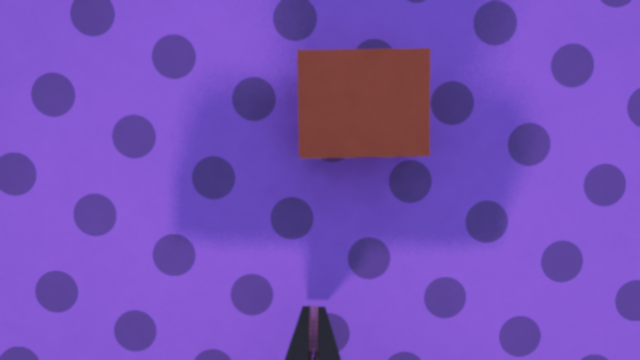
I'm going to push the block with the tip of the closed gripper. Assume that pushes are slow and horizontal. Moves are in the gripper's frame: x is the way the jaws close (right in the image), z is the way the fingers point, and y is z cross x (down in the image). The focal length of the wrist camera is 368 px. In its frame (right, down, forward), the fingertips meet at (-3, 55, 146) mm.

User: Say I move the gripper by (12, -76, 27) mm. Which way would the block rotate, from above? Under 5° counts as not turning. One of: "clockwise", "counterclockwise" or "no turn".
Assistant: clockwise
